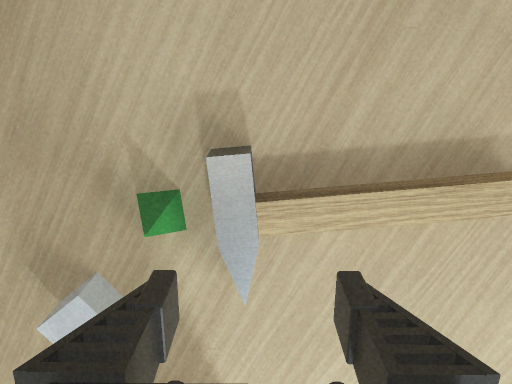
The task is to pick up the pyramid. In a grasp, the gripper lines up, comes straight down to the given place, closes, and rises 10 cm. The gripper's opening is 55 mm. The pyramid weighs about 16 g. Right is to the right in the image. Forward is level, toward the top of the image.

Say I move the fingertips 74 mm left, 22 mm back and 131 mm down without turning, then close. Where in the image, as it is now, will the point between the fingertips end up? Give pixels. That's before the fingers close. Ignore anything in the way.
[150, 219]

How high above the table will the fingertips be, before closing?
27 mm

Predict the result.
It's held firmly, and lifts cleanly.

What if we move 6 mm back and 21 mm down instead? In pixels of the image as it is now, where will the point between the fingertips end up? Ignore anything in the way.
[256, 280]

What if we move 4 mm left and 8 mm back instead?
[245, 314]

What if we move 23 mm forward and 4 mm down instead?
[256, 231]

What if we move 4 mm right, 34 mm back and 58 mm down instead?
[263, 291]

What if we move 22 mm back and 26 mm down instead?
[256, 308]

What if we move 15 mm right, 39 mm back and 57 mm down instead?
[284, 302]
